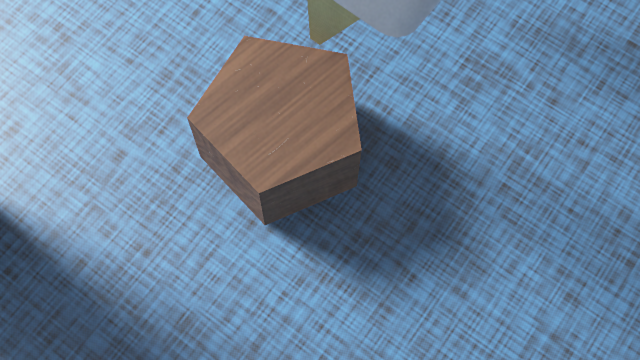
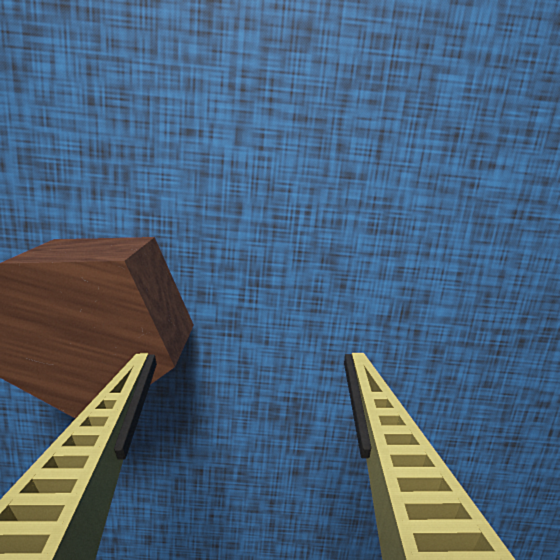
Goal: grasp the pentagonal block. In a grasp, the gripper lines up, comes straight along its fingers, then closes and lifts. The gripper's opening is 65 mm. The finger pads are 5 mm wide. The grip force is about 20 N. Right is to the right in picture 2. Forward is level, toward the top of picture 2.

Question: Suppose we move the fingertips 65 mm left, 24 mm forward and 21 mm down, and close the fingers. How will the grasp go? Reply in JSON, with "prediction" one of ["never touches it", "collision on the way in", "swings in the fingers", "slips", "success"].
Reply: {"prediction": "success"}

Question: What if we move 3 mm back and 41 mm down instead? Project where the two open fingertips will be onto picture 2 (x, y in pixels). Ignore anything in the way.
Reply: (182, 320) and (330, 320)

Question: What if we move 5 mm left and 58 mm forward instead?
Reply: (124, 188) and (337, 187)

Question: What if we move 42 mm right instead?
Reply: (278, 358) and (466, 358)

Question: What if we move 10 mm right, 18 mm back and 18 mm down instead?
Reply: (198, 377) and (361, 377)

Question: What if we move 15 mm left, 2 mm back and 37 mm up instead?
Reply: (64, 432) and (308, 431)

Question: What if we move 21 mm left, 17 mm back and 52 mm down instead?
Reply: (144, 338) and (283, 337)

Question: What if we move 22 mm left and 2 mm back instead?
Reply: (92, 364) and (279, 363)

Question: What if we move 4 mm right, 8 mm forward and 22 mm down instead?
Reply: (179, 313) and (347, 312)
